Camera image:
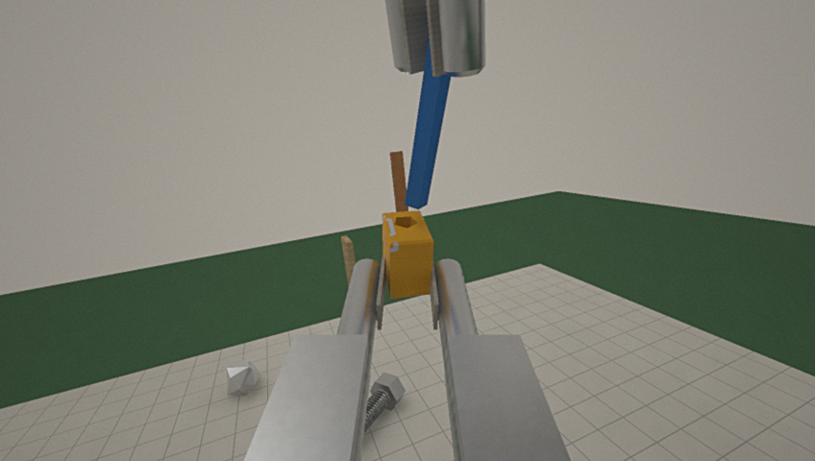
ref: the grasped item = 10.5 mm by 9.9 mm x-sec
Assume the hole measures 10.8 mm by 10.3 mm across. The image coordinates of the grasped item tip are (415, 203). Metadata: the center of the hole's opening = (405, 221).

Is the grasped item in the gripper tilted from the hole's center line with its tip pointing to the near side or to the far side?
Far side

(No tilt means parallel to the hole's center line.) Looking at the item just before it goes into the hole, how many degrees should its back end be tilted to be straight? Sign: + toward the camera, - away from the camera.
-3.3°

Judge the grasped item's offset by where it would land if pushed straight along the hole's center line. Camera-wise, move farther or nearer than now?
Nearer

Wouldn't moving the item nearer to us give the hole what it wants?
Yes

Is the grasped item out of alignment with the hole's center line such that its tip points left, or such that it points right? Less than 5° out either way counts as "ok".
Left

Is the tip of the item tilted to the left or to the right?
The tip is tilted to the left.

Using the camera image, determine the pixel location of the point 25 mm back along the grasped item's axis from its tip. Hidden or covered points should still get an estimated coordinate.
(423, 149)

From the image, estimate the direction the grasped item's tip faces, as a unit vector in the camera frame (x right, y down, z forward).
[-0.13, 0.81, 0.57]

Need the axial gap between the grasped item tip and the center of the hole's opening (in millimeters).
7.6

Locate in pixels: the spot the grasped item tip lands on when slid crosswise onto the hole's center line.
(405, 206)

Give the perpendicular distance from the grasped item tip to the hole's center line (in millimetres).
5.5
